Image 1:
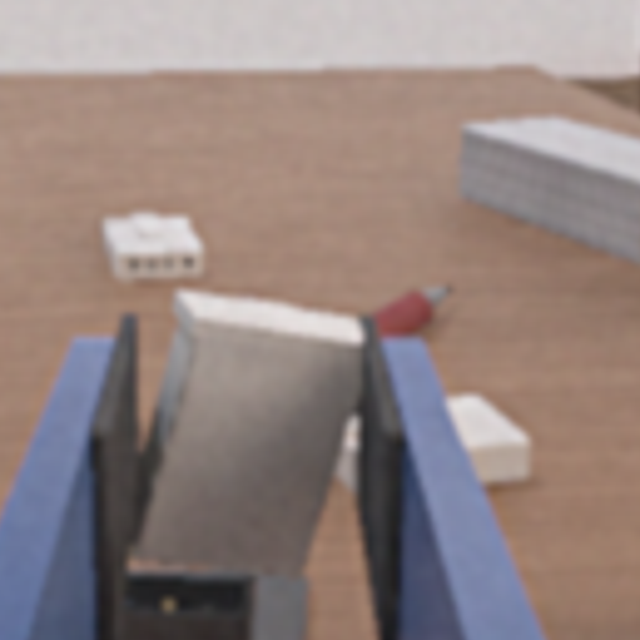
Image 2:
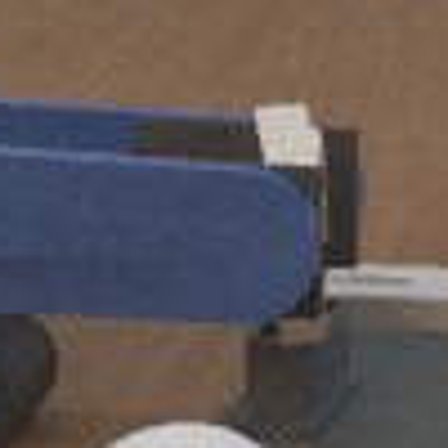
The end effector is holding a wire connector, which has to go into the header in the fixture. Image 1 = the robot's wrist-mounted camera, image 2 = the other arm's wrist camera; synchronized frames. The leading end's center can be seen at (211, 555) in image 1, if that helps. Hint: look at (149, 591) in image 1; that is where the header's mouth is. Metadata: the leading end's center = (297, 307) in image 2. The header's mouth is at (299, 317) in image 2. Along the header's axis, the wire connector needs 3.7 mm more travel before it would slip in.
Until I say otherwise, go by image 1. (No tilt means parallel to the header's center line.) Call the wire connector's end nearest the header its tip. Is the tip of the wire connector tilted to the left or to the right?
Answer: The tip is tilted to the left.
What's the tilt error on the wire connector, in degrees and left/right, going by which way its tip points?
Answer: 15.3° left
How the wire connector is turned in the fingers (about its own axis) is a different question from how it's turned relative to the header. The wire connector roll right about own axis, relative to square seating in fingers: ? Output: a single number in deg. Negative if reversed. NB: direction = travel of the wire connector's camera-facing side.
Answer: 18.3
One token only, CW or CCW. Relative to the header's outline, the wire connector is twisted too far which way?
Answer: CCW
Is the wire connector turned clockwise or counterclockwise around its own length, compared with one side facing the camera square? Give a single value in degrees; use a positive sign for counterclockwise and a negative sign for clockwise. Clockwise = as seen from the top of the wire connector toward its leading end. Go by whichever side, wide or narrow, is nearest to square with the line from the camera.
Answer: 24.4
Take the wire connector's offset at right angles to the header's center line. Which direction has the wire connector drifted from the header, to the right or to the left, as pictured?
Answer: It has drifted to the right.
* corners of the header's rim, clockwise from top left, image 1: (62, 571), (245, 579), (240, 612), (49, 604)
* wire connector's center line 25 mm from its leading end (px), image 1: (274, 344)
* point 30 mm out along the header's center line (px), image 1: (145, 328)
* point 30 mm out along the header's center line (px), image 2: (299, 123)
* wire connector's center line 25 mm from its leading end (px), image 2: (288, 157)
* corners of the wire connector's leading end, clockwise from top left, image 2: (269, 275), (313, 270), (327, 341), (281, 345)
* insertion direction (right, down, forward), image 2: [-0.02, 0.95, 0.30]
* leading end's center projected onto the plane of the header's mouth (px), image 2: (297, 331)
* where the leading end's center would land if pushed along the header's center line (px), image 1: (211, 586)
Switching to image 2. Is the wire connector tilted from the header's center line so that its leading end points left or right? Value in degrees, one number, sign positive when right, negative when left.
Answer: 3.2
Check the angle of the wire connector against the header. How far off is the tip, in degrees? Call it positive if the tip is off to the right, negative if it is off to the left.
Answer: +3.2°
